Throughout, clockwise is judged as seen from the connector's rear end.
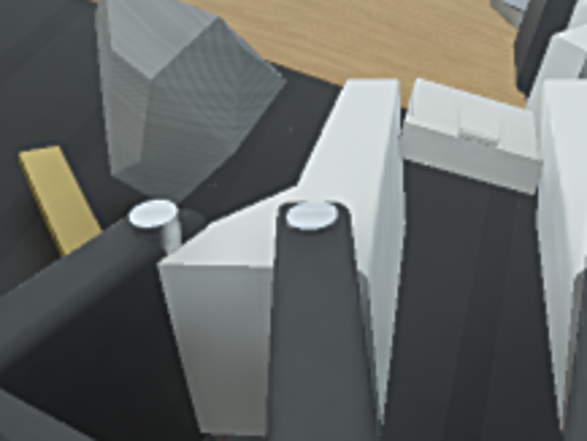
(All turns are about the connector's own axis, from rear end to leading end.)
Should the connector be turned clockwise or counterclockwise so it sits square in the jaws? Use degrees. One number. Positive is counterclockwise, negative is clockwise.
18.2
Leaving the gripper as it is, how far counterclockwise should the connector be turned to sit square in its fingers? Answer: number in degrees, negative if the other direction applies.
18.2
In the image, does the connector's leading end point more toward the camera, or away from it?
away
